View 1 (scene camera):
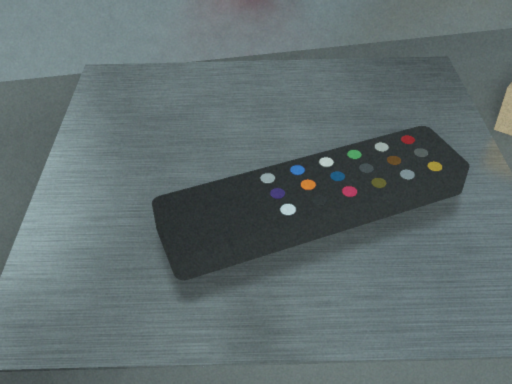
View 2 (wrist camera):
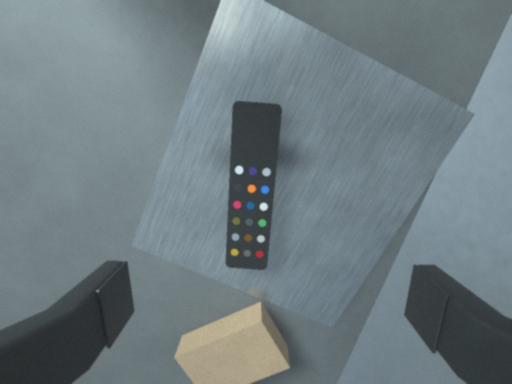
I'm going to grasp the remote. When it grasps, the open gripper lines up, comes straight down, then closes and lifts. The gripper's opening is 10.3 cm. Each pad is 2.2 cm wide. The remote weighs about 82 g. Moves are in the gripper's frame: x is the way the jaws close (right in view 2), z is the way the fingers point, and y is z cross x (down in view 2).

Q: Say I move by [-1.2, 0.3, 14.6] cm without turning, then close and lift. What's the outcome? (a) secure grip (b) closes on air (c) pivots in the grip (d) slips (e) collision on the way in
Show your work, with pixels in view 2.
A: Open fingertips: [195, 191] and [306, 192]
Their height above the table: 0.9 cm
Way in: clear.
The fingers overlap it by 0.8 cm from their tips.
Width at the pads: 4.1 cm
Once gripped, the pads press on it head-on.
Weight: about 82 g
Center of mass: [251, 190], 0.1 cm horizontally from the middle of where it's gripped
The pads can hold that.
Answer: a

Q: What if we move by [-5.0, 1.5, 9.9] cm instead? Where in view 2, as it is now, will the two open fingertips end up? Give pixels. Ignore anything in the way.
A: [131, 222] and [265, 223]

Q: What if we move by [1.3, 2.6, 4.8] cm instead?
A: [198, 274] and [375, 276]
